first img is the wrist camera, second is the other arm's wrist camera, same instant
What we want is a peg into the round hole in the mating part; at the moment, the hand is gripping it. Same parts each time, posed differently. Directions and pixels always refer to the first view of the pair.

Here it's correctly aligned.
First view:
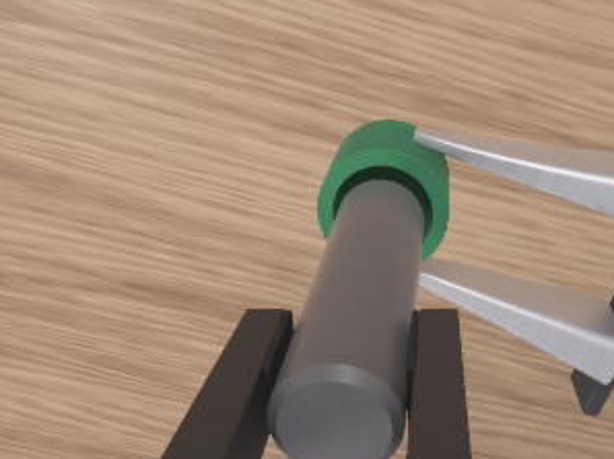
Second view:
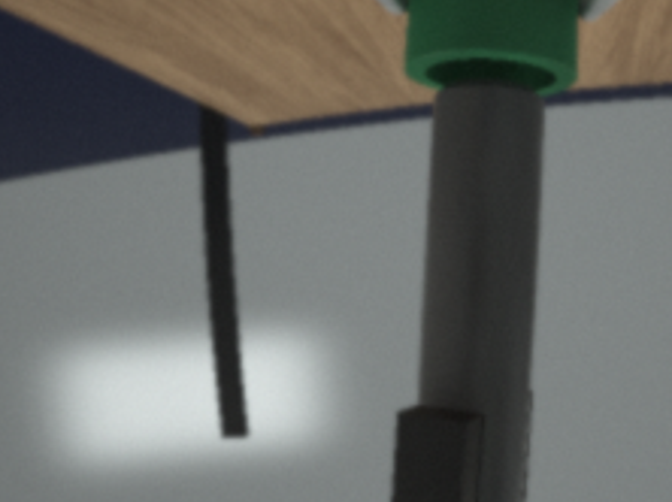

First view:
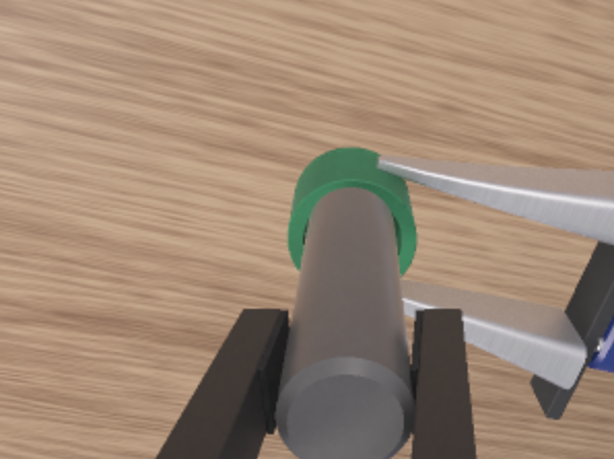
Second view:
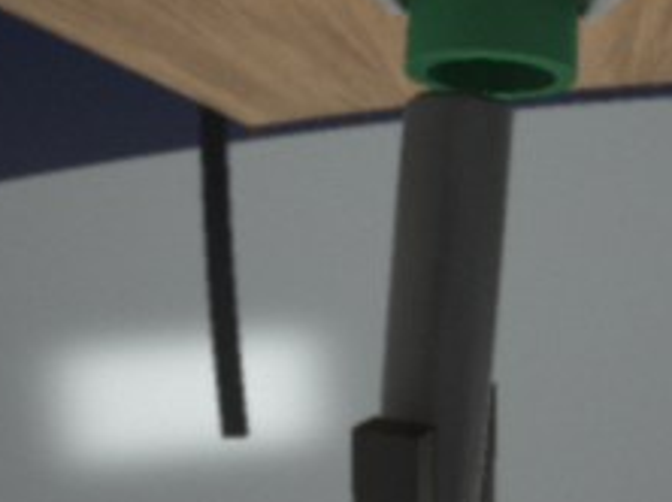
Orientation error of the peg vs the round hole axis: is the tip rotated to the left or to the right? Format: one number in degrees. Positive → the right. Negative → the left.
+1
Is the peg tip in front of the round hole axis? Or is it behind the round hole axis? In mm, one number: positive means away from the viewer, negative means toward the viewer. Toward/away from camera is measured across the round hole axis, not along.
-6.4
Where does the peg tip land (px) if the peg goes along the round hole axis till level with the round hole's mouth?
(351, 219)
